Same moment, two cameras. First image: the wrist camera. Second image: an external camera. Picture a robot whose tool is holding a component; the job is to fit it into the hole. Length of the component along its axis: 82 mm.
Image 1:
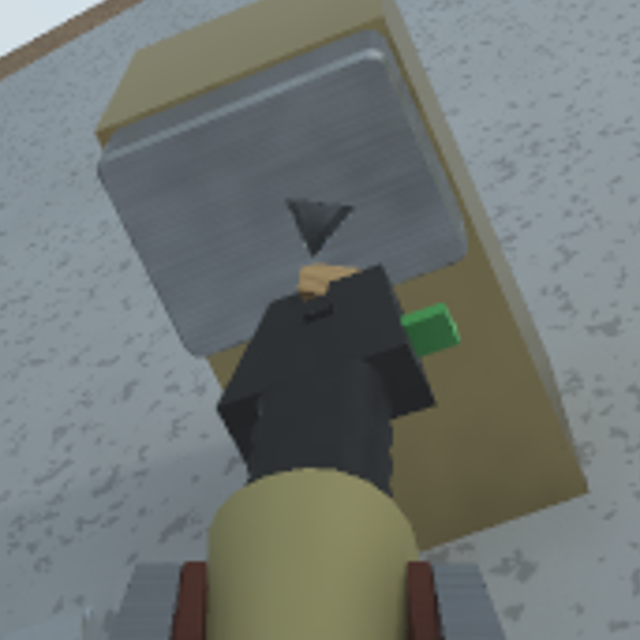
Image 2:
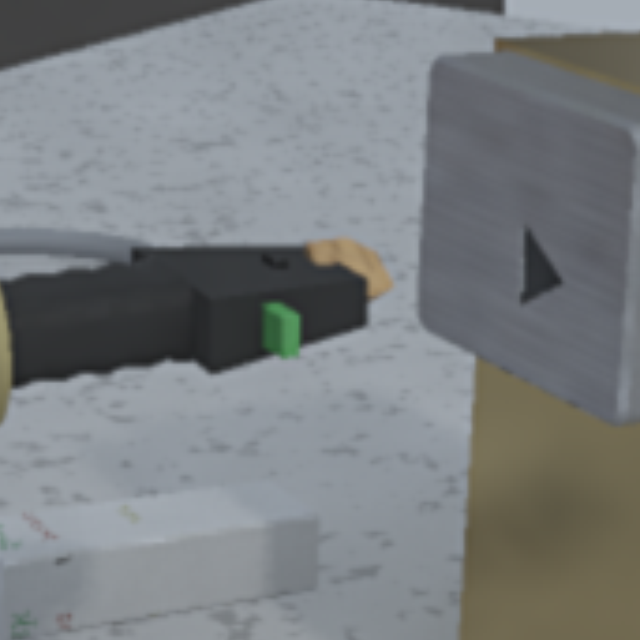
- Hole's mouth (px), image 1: (317, 222)
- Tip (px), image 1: (336, 276)
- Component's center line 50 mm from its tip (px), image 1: (311, 562)
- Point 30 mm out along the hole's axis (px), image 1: (313, 322)
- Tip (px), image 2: (382, 279)
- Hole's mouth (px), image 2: (535, 270)
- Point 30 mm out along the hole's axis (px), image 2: (327, 294)
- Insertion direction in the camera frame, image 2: [0.79, -0.07, 0.60]
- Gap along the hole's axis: 25.1 mm
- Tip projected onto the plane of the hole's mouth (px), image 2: (555, 259)
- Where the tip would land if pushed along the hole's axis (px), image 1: (336, 198)

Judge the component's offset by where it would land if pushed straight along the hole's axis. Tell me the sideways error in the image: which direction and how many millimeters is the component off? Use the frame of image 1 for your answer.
Right, 3.0 mm

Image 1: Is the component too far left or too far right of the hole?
right

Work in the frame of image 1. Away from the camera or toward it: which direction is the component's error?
Toward the camera.

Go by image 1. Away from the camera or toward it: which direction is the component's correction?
Away from the camera.

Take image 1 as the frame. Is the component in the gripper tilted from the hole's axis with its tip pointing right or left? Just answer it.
Right

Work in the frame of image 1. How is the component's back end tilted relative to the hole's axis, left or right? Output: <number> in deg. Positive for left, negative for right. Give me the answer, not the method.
3

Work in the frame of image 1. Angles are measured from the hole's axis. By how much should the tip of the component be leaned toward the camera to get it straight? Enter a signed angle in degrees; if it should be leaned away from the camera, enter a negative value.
-5°

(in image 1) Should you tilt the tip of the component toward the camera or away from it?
away
